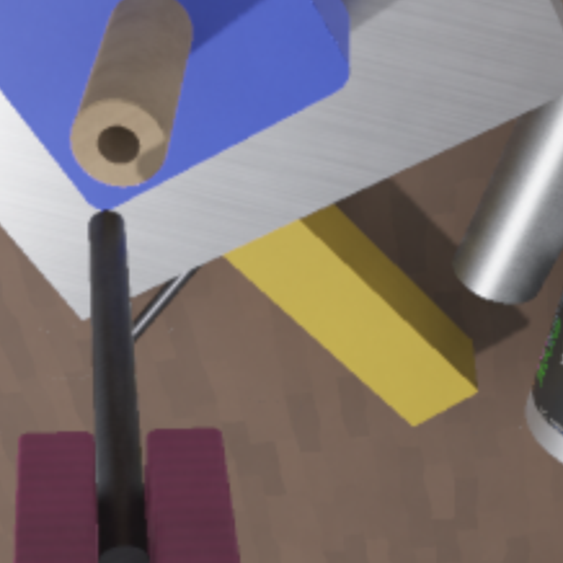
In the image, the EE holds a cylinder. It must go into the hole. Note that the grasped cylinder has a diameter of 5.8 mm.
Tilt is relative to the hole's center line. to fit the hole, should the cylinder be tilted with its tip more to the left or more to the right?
right
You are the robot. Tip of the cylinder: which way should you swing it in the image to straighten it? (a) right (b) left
a
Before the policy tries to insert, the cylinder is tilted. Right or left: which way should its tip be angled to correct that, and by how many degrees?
Right, 10.2 degrees
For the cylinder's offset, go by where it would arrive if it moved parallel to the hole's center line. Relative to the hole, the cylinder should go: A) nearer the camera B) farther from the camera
A
